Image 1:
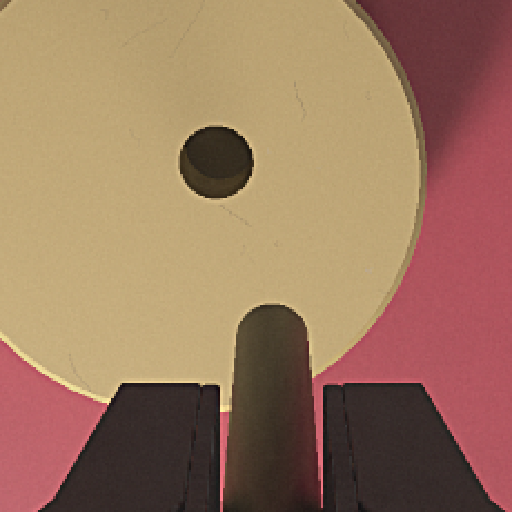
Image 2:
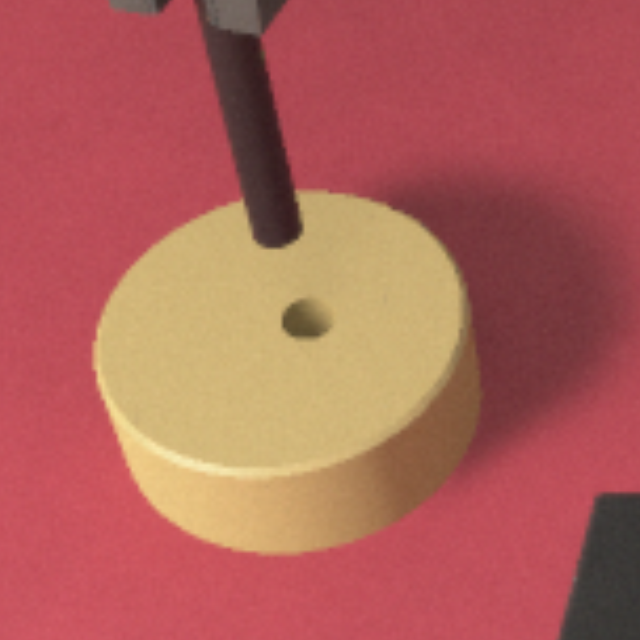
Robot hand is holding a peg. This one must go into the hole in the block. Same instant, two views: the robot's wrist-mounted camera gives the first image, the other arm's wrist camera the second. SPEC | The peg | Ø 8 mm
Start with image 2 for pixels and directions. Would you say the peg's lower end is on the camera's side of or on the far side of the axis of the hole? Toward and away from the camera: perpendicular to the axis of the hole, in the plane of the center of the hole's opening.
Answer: Camera's side

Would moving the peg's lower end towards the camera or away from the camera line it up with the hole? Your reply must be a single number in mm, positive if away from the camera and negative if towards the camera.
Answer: +15.3

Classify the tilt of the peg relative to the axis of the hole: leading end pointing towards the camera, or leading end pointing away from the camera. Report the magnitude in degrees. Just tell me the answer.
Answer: 0°
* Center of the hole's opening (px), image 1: (216, 162)
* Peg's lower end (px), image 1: (272, 338)
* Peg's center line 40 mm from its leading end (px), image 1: (271, 474)
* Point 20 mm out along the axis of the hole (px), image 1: (210, 190)
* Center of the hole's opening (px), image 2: (309, 318)
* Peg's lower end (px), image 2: (277, 230)
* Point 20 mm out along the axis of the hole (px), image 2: (289, 237)
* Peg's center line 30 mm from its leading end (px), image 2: (242, 82)
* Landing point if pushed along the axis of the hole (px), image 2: (315, 385)
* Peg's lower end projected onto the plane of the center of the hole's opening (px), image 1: (272, 261)
